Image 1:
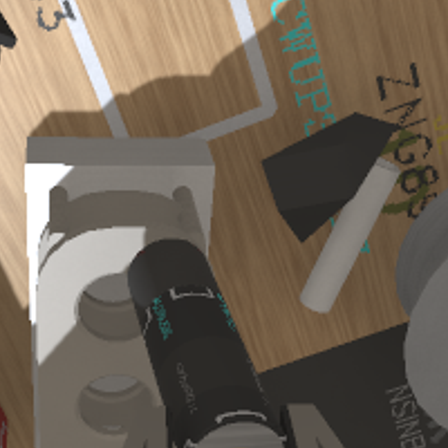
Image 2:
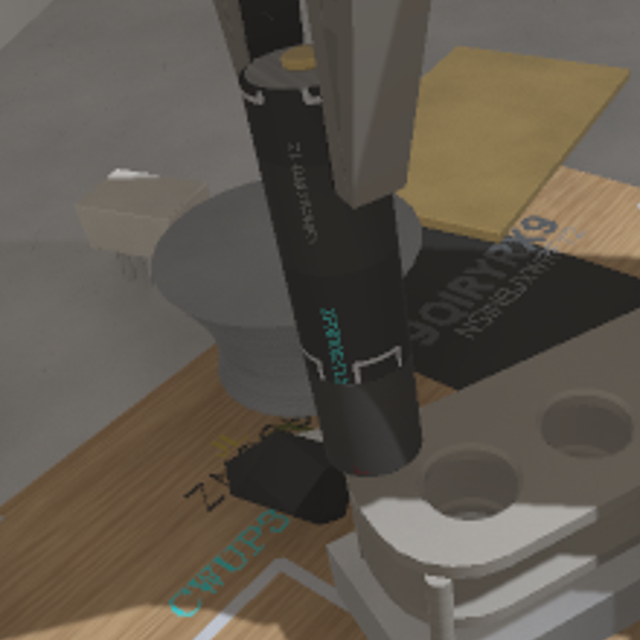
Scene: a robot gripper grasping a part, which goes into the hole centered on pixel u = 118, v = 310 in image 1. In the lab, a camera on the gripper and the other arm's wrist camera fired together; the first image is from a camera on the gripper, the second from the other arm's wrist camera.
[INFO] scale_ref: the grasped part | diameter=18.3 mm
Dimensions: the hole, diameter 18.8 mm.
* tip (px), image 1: (167, 274)
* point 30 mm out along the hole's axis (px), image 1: (126, 382)
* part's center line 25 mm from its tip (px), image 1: (190, 334)
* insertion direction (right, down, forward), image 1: [-0.09, -0.57, 0.82]
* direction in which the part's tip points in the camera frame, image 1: [-0.17, -0.57, 0.80]
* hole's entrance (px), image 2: (469, 480)
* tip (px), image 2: (374, 445)
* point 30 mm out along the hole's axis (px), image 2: (467, 356)
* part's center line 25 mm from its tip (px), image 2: (353, 330)
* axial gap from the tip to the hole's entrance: 9.3 mm
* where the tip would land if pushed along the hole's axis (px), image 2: (379, 479)
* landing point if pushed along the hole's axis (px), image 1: (163, 255)

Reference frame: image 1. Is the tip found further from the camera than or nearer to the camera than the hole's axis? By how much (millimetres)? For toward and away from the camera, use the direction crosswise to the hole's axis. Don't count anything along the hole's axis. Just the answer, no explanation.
12.7 mm nearer

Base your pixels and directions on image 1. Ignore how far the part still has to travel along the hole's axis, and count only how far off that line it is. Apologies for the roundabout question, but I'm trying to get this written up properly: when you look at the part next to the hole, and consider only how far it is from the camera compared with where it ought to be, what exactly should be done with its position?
Move it farther from the camera

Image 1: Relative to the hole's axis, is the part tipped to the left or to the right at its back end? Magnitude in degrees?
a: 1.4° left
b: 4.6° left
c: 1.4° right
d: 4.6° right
d

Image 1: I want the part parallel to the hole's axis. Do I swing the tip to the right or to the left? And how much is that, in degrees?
4.6° right

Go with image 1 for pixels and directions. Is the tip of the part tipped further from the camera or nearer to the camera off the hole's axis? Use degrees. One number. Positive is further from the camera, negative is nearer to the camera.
-1.2

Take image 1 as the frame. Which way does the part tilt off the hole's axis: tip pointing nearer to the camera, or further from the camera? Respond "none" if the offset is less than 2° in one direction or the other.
none
